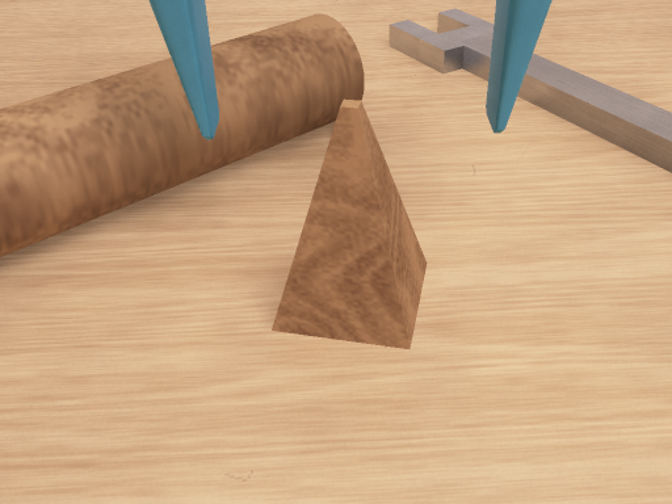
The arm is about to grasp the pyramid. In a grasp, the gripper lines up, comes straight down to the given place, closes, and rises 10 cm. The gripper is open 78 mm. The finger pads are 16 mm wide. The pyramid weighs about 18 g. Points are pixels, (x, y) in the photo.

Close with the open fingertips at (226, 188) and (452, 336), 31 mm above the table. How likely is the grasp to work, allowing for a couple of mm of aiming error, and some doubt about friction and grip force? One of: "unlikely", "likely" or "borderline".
unlikely
